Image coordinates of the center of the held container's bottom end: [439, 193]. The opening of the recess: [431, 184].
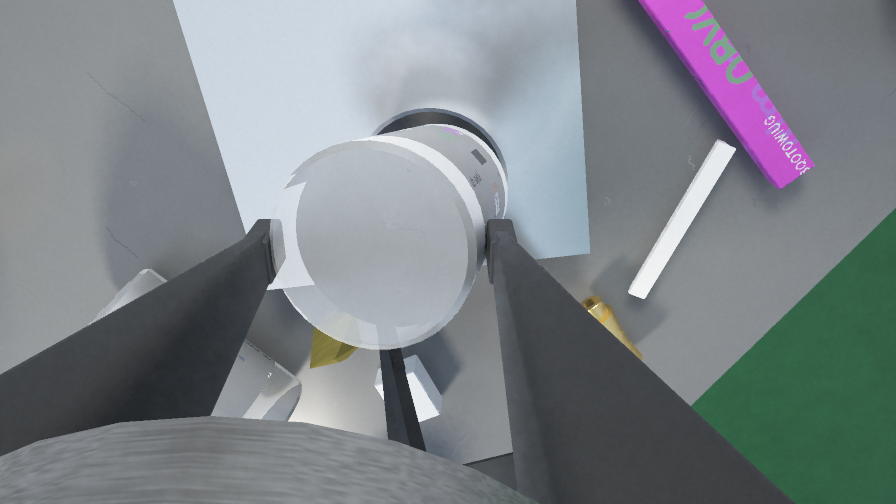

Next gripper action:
Tilt the held container's rear end 9.6° right and 9.6° farther from the camera, pivoting on its leading end. Shift the held container 4.0 mm left. Then slide it straight in.

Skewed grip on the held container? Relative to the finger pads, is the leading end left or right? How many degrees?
Right, 10.1°

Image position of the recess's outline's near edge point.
[443, 114]

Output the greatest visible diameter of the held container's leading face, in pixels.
128 px

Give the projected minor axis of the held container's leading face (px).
123 px

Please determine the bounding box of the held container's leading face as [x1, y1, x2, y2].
[377, 128, 503, 255]

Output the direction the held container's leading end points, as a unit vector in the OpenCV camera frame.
[0.18, -0.24, 0.95]

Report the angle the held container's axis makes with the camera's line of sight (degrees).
14.1°

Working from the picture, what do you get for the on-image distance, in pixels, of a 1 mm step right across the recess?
2.3

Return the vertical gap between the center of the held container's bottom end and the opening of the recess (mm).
11.4 mm

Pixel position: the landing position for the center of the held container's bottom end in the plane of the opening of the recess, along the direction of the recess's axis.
[440, 184]

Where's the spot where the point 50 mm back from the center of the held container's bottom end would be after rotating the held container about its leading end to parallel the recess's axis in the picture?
[431, 245]
